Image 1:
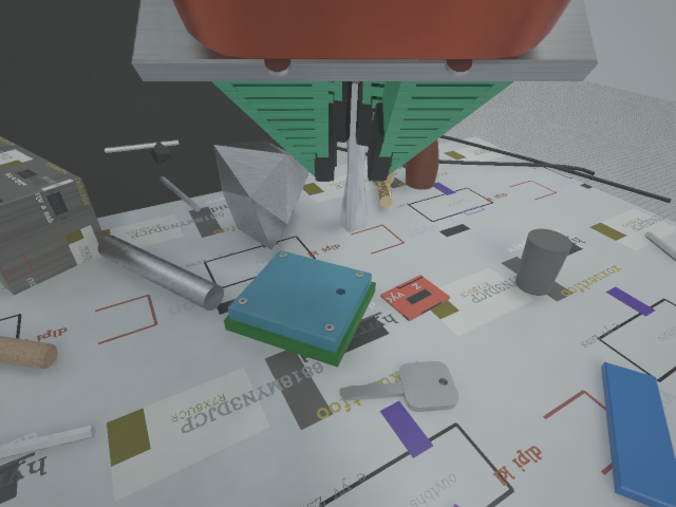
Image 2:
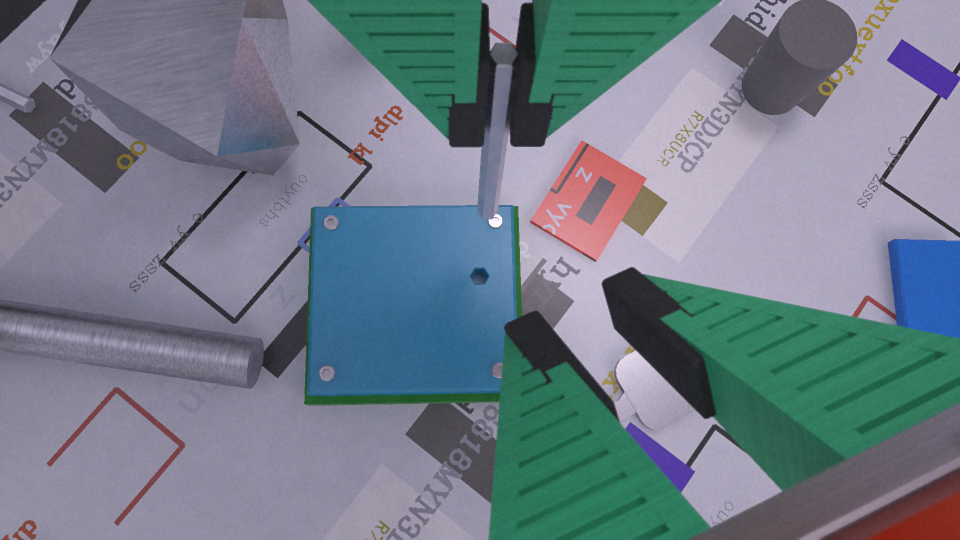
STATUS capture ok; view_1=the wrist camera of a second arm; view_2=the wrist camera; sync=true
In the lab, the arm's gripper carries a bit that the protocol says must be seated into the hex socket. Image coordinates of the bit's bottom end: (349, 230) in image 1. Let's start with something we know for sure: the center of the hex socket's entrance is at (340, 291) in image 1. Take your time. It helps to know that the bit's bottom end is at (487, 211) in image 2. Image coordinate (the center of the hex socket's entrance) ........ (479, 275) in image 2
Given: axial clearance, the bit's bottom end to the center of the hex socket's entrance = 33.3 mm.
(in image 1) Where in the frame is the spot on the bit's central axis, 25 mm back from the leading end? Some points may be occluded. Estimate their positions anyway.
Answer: (352, 183)
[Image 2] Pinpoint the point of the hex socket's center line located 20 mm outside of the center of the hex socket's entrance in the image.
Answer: (482, 257)
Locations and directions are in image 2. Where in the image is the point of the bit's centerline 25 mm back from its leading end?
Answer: (491, 169)
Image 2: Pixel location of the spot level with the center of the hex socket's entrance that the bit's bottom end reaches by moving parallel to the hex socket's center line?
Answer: (482, 247)
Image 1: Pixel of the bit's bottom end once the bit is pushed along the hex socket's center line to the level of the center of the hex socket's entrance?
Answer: (348, 282)
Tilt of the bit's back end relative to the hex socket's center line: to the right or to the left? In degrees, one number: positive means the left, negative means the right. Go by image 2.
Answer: 0
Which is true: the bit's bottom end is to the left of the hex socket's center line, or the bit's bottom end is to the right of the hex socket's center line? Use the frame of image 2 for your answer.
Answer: Right
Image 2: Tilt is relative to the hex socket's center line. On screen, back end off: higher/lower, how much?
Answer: Higher, 2°
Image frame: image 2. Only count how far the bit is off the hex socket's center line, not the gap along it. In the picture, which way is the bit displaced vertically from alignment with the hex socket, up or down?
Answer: Up
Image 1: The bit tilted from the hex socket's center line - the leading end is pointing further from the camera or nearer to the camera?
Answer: Nearer
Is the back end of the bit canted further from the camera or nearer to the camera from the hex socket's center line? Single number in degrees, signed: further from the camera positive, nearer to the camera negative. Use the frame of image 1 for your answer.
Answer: 2
